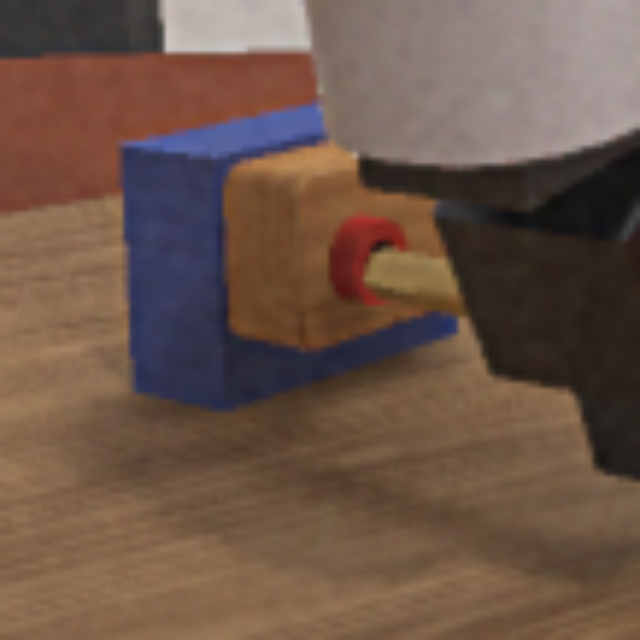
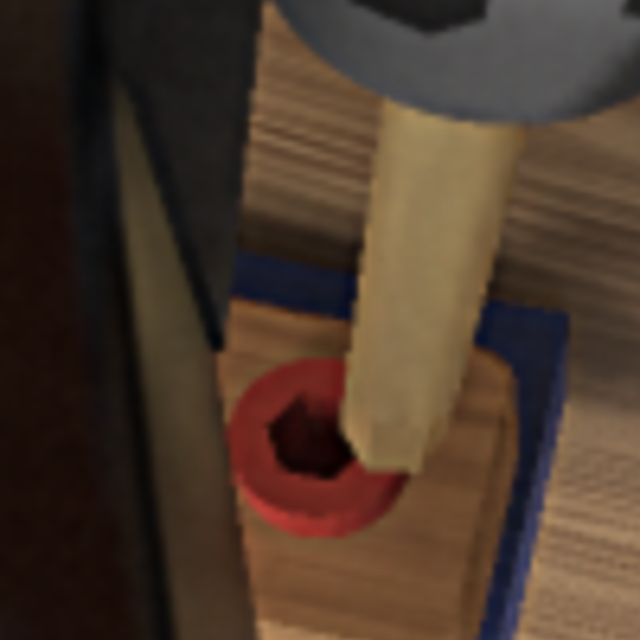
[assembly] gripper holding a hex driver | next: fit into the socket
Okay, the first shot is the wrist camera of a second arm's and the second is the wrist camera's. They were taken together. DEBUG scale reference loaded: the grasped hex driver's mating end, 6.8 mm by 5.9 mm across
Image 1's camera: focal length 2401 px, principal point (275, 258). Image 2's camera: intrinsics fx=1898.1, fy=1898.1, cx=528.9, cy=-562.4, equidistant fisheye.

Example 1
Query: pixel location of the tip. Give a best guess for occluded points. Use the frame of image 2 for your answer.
(393, 431)
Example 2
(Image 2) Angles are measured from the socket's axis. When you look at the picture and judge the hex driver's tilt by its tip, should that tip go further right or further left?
The tip should go further right.
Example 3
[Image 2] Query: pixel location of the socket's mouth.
(316, 436)
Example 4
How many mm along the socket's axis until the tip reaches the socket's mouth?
4 mm
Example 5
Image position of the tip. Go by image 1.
(380, 272)
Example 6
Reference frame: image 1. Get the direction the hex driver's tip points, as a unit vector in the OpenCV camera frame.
[-0.65, -0.15, 0.75]
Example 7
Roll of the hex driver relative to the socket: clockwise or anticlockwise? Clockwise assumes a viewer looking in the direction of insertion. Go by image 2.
anticlockwise
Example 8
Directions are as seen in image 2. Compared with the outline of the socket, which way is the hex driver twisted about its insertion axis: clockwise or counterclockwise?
It's twisted counterclockwise.
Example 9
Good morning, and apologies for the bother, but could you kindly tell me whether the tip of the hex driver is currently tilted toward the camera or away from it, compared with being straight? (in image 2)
Away
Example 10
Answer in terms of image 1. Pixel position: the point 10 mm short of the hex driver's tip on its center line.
(432, 284)
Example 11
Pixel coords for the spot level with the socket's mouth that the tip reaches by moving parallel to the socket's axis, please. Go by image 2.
(397, 455)
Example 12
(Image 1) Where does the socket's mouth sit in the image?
(381, 262)
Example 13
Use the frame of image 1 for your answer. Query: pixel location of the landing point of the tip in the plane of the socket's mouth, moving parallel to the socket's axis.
(355, 268)
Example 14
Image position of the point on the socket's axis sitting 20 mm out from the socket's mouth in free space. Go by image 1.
(497, 280)
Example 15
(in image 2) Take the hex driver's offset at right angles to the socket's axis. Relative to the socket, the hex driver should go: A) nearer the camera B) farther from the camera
B
